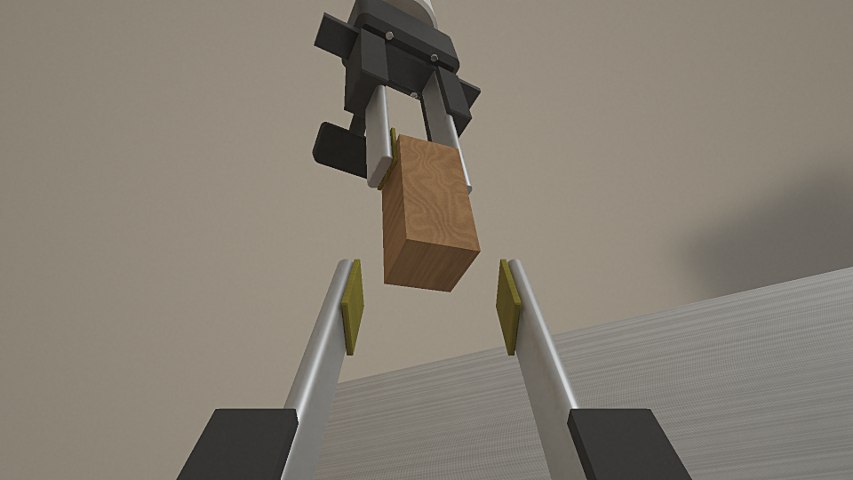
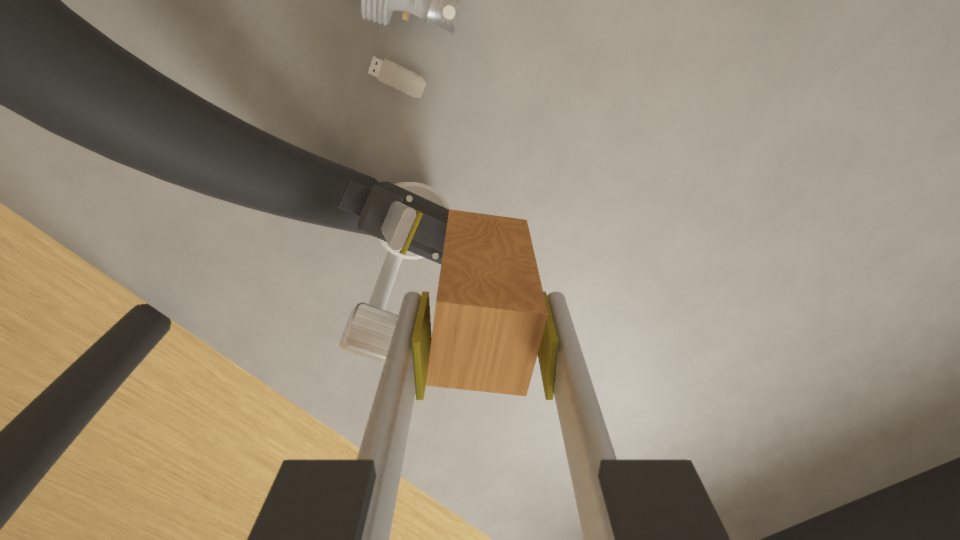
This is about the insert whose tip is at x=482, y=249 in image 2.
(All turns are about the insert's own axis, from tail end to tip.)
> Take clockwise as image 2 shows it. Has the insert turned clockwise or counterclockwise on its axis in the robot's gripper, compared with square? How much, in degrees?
Clockwise, 8°

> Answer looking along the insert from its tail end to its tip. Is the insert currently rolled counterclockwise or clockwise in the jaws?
Clockwise

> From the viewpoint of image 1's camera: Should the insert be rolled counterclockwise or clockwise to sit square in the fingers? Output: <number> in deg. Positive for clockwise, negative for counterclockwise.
8
